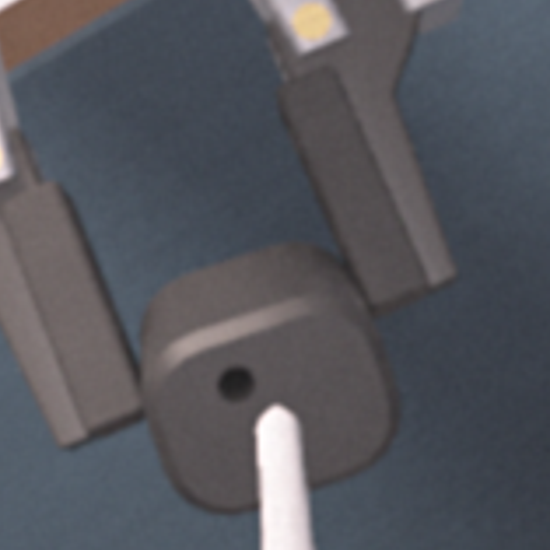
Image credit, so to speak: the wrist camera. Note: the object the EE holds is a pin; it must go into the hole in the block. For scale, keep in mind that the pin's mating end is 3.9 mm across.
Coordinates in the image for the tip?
(276, 408)
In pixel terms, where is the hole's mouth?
(236, 384)
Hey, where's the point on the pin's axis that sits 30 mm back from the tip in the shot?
(287, 536)
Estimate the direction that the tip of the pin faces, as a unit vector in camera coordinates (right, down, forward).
[-0.06, -0.15, 0.99]
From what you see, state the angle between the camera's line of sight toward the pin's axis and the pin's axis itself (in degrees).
20°
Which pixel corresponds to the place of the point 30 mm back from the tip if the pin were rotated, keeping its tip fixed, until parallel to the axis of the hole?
(310, 532)
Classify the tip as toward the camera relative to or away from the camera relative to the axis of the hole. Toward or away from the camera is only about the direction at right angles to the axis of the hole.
Toward
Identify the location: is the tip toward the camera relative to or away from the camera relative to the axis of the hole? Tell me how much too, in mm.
Toward, 3 mm
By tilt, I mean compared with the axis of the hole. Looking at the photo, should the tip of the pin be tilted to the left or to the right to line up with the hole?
To the left.
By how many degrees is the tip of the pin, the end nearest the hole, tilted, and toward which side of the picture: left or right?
4° to the right
